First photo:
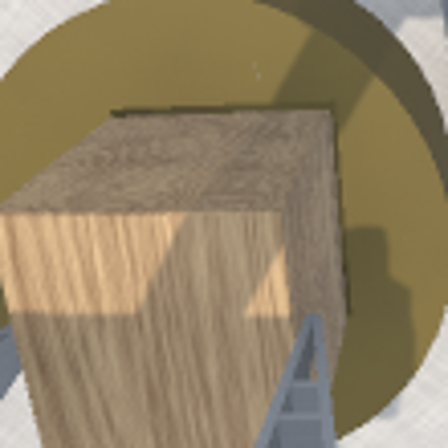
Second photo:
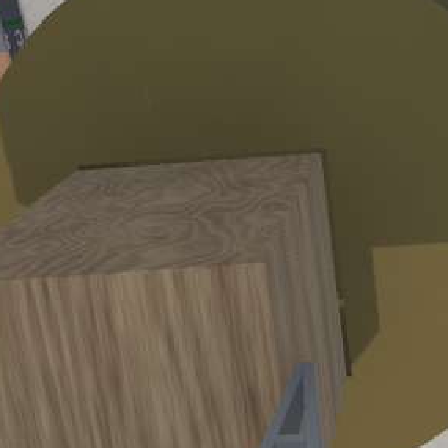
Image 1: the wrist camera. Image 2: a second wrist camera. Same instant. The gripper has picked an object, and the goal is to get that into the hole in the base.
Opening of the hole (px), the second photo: (218, 273)
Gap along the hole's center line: 2.5 mm
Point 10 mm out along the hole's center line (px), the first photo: (222, 229)
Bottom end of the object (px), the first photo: (229, 220)
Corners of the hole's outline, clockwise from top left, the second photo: (76, 165), (326, 147), (352, 376), (118, 391)
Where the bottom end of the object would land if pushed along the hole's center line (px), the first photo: (231, 217)
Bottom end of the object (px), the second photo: (215, 275)
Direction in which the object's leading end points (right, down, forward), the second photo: [0.00, -0.26, 0.96]
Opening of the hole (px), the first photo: (231, 215)
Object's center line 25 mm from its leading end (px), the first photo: (205, 259)
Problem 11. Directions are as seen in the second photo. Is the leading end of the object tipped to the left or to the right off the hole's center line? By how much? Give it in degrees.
0°
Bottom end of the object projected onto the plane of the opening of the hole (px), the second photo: (218, 272)
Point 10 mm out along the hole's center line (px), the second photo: (208, 290)
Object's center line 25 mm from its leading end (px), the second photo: (188, 319)
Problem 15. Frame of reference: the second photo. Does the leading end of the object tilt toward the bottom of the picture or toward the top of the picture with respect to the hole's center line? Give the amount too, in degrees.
0°
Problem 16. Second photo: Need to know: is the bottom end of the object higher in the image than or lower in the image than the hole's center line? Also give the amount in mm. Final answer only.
0.5 mm higher
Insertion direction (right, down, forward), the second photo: [0.01, -0.26, 0.96]
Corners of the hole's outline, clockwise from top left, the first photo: (110, 109), (335, 100), (351, 316), (141, 316)
